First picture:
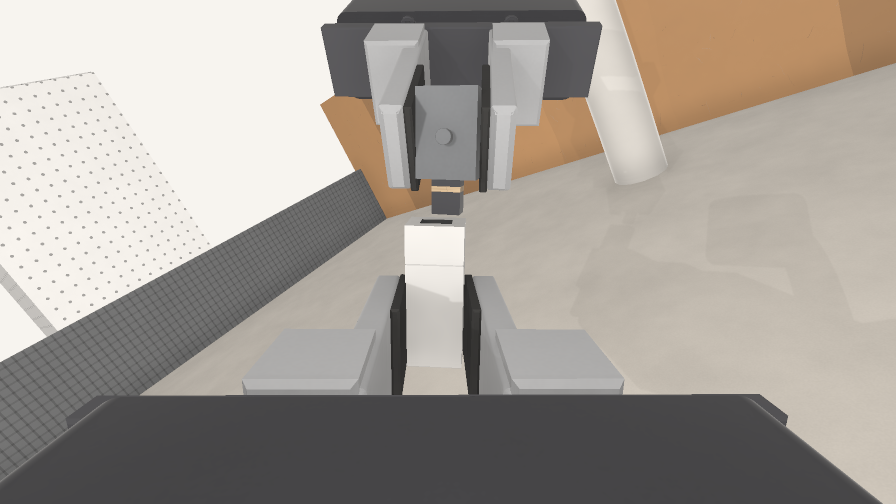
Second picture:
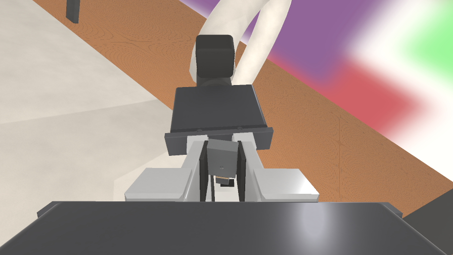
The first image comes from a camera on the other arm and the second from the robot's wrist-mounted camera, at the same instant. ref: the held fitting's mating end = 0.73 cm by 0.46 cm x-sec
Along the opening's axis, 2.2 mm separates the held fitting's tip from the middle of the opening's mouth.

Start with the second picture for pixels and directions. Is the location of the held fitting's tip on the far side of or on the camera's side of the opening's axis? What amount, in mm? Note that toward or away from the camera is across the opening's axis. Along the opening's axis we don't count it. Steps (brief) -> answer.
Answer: The second picture: tip at [222, 180], opening at [227, 182]
The first picture: tip at [447, 213], opening at [436, 221]
Let g be the gap along the axis, d the offset away from the second picture's camera, and s the offset to the right in the second picture
s ≈ -2.8 mm
In the second picture it looks 1.0 mm out along the axis: 0.57 g + 0.82 d + 0.02 s = 1.0
In the first picture it looks 2.1 mm out along the axis: 0.98 g - 0.19 d + 0.02 s = 2.1
Solving: g = 2.2 mm, d = -0.2 mm
Answer: Camera's side, 0.2 mm

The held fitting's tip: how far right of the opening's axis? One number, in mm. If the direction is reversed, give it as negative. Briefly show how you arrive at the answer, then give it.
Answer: Tip at [222, 180], opening at [227, 182]
Gap along the axis ≈ 2.2 mm
Pushed straight in, it lands at [222, 183]
Its miss has a component of 4.7 px left
Scale that way ≈ 1.69 px/mm
Offset = 4.7 / 1.69 = 2.8 mm
Answer: -2.8

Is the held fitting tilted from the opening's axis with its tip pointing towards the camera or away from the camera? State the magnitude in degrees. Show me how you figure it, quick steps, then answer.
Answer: Tip at [222, 180]
30 mm back along its center line: [222, 145]
If it were straight, that would be at [222, 144]
The difference has a component of 0.4 px towards the camera
At about 1.47 px/mm, that's 0.4 / 1.47 = 0.3 mm
Its tail end leans asin(0.3 / 30) = 1° that way, so its tip points away from the camera
Answer: Away, 1°

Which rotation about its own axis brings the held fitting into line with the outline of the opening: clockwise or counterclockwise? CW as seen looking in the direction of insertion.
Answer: Counterclockwise

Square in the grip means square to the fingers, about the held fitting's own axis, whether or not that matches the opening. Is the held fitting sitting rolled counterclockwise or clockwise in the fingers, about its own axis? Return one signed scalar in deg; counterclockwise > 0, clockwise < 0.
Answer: -9
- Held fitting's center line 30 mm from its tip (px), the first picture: [449, 88]
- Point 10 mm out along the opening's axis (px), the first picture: [436, 182]
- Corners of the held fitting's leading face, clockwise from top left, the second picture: [217, 176], [229, 178], [228, 185], [215, 183]
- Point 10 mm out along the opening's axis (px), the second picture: [227, 172]
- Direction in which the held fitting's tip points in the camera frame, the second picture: [-0.01, 0.75, 0.67]
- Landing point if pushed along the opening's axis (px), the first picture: [447, 221]
